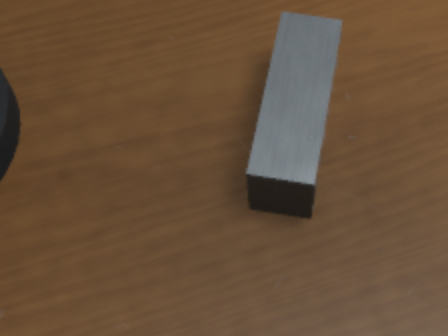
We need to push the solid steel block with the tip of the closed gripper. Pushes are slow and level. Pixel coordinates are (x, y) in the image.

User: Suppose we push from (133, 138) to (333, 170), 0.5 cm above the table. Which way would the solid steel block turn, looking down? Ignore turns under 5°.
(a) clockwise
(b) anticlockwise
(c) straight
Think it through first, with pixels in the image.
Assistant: In the image, it goes mostly right.
The center of mass is at (296, 113). Projected to the push's height, it's at (295, 126).
The push's line passes below the center of mass.
Pushing right, below the center of mass, turns it counterclockwise.
Answer: b
